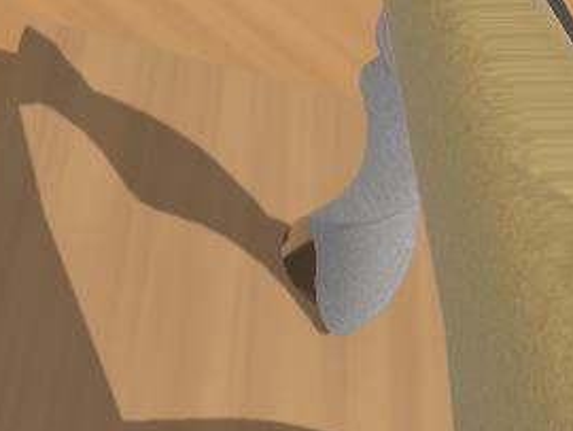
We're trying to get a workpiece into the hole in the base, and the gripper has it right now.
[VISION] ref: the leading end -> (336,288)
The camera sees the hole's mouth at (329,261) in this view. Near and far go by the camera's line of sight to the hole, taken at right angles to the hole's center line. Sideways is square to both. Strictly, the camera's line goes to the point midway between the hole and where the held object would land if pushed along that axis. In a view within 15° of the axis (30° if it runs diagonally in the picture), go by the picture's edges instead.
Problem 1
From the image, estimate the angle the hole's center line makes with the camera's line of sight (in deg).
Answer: 29
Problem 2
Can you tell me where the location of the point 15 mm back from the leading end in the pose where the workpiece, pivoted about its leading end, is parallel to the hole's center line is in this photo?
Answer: (372,222)
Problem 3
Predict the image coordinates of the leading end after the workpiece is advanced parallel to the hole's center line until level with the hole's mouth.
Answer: (334,293)
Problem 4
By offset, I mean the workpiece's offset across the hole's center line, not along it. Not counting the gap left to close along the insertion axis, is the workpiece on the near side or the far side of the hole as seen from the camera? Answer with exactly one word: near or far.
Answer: near
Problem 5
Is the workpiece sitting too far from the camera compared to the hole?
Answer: No
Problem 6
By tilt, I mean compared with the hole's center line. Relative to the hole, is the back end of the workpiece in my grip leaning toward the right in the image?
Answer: No
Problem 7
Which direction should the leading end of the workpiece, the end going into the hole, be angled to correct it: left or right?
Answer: left
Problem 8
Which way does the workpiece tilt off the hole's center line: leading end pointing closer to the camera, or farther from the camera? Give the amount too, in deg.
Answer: 1° closer
